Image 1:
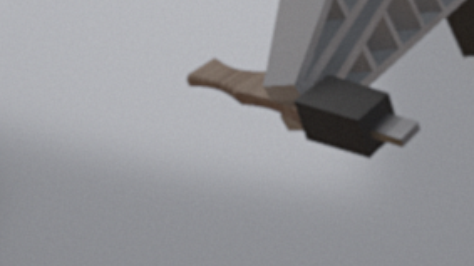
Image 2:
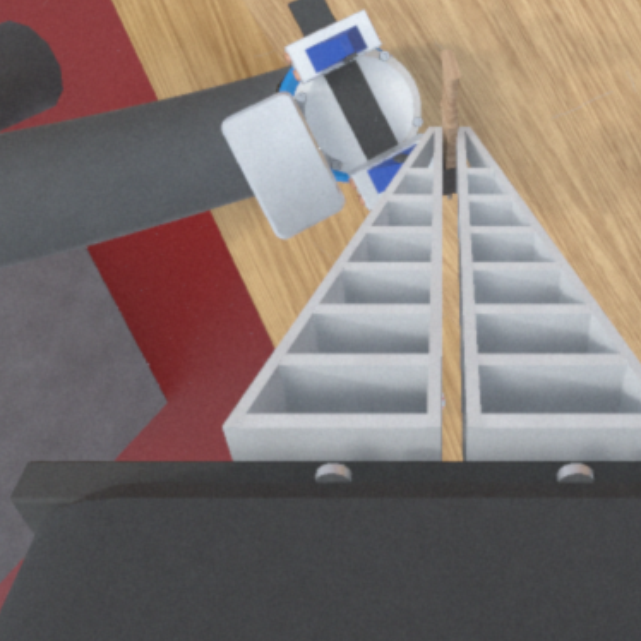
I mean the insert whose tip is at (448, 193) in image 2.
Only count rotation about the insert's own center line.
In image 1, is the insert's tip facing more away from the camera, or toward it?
toward
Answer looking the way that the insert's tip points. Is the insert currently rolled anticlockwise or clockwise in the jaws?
anticlockwise
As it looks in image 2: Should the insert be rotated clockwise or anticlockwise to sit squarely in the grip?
clockwise
